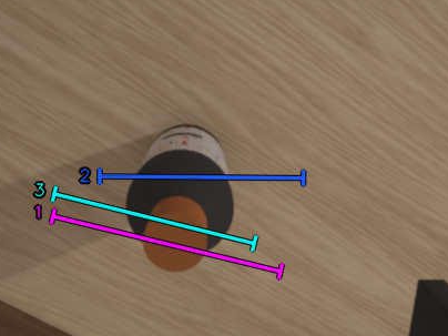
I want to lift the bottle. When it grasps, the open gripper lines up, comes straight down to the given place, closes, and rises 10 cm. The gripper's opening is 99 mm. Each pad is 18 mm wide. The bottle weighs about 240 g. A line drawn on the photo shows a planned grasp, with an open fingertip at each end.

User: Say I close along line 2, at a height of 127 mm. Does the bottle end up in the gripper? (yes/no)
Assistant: no
